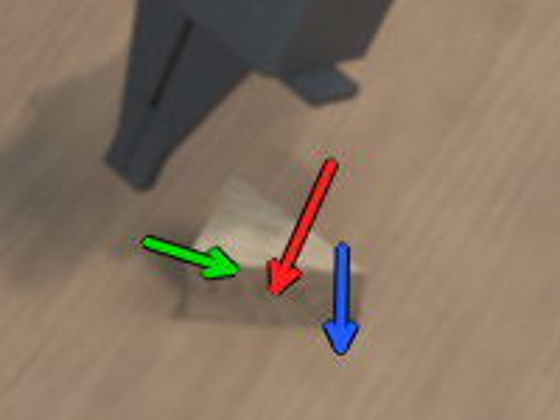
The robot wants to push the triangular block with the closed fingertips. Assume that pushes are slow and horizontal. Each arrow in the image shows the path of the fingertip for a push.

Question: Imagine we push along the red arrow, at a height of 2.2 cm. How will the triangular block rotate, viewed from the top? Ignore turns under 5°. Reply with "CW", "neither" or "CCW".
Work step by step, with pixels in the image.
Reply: The push goes from (331, 164) to (275, 288).
In the image, it goes mostly down.
The center of mass is at (259, 264). Projected to the push's height, it's at (260, 259).
The push's line passes right of the center of mass.
Pushing down, right of the center of mass, turns it clockwise.
Answer: CW
